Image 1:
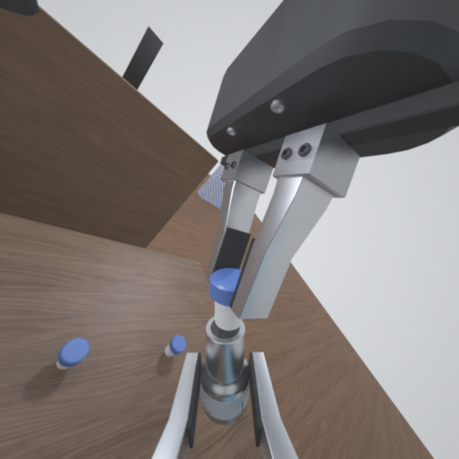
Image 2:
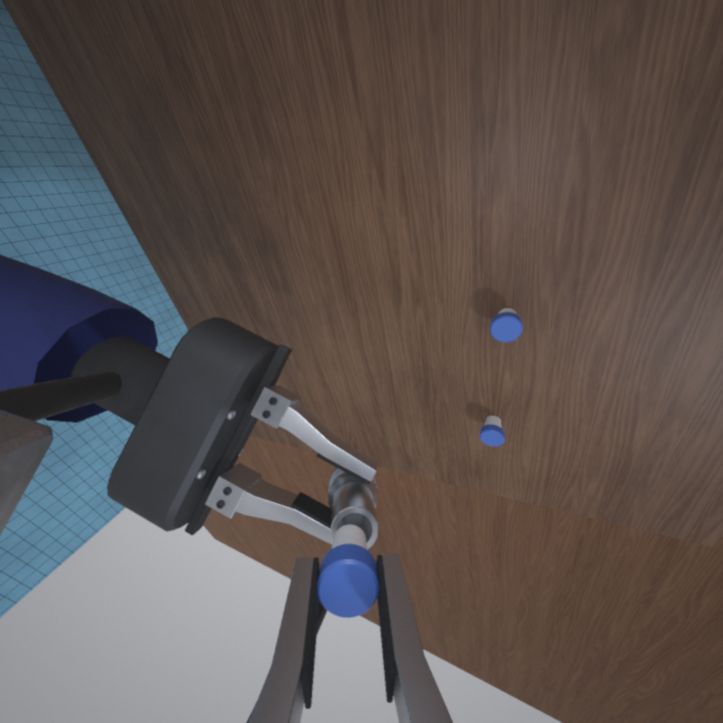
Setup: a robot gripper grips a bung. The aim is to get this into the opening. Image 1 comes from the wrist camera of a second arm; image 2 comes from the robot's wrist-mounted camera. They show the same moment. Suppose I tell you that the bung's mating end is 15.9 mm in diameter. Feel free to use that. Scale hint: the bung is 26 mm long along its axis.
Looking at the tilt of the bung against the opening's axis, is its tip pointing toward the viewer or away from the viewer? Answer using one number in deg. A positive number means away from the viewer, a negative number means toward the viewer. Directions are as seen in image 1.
1
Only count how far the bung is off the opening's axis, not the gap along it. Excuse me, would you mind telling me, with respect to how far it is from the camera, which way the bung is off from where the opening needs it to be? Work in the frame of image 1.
Too near the camera
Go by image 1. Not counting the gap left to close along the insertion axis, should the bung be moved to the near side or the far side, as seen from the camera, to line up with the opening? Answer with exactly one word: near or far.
far
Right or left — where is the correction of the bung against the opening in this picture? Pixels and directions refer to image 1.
Left
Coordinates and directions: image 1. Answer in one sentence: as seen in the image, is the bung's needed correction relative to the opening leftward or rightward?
Its needed correction is leftward.
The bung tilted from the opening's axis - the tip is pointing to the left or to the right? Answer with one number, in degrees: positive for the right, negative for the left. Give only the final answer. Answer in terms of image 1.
-4
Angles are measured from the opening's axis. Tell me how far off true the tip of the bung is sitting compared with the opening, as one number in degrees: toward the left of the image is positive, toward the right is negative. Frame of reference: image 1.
4°
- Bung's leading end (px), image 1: x=228, y=320
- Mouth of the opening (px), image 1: x=225, y=326
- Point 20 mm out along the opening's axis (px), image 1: x=225, y=295
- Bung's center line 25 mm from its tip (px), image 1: x=231, y=278
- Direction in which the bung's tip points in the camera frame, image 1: [-0.08, 0.97, 0.24]
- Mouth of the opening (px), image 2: x=354, y=530
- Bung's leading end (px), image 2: x=349, y=540
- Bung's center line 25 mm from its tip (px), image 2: x=347, y=589
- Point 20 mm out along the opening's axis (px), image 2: x=356, y=561
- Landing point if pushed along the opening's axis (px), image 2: x=349, y=531
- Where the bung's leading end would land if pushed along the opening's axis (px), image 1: x=228, y=329
